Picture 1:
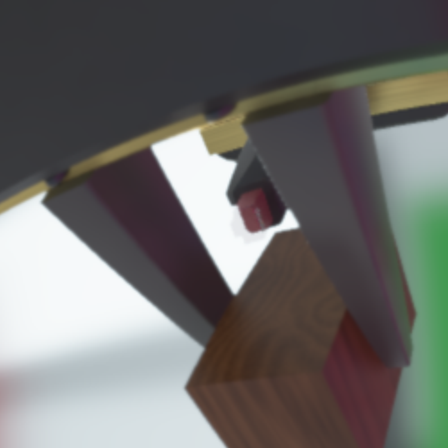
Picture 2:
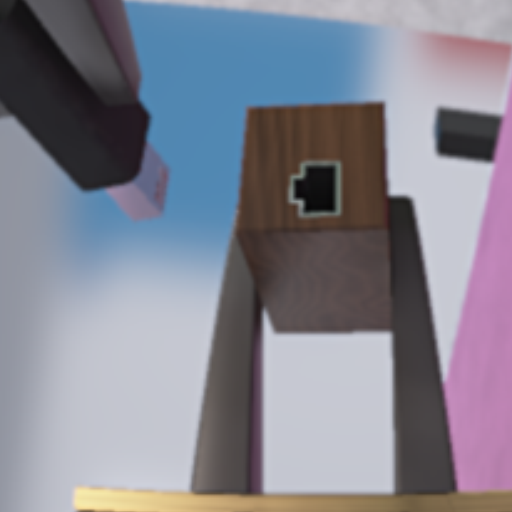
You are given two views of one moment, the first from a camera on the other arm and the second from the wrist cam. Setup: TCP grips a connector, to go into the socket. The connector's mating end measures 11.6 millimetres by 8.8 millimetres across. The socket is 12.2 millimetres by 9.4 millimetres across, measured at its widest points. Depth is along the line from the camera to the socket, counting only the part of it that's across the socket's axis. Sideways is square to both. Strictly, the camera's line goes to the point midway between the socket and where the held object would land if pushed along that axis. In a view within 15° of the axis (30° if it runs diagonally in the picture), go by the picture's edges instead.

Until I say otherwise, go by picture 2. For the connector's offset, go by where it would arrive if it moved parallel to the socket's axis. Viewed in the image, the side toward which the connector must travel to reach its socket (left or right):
Right
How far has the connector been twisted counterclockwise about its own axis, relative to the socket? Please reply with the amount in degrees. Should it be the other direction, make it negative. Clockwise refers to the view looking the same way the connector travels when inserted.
0
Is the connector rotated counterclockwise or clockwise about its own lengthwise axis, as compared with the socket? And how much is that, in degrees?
0°
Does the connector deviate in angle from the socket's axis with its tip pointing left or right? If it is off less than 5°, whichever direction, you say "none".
Right
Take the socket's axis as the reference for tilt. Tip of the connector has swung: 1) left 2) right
2
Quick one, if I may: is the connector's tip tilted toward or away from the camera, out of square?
Toward
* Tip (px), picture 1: (248, 226)
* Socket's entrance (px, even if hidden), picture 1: (346, 250)
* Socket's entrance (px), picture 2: (320, 188)
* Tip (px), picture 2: (152, 195)
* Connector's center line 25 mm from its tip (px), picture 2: (89, 120)
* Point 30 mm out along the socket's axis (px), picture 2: (305, 103)
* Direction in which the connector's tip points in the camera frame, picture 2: [0.29, 0.52, 0.81]
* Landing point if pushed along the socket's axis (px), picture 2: (166, 223)
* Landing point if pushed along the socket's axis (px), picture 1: (233, 247)
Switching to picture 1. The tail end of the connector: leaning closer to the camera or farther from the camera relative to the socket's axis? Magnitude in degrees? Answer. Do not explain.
12° farther
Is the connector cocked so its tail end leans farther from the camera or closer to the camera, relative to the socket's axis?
Farther
